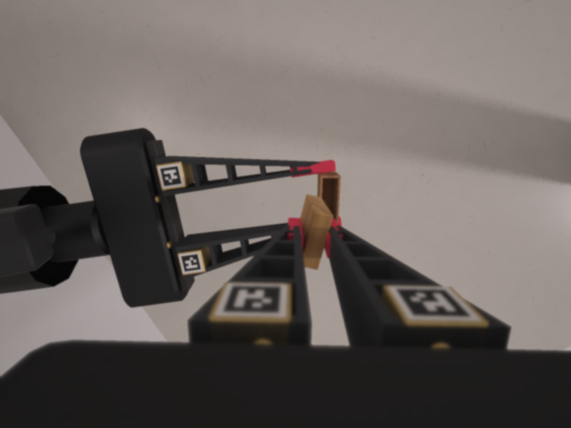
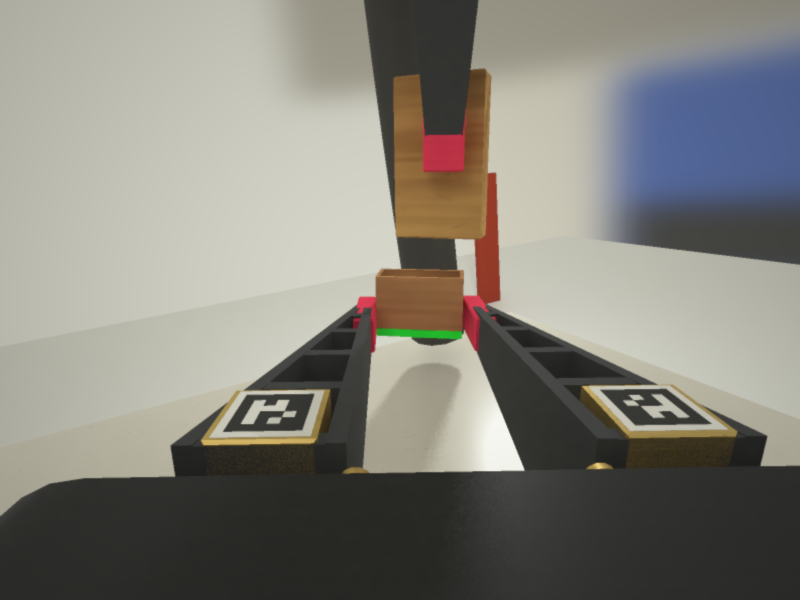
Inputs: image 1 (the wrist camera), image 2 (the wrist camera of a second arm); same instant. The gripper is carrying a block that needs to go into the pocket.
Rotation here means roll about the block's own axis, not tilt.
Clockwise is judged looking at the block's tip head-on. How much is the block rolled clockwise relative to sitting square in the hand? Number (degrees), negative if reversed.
-13

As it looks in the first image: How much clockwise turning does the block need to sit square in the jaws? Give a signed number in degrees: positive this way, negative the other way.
-13

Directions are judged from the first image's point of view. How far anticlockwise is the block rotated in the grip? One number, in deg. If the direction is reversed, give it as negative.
-13
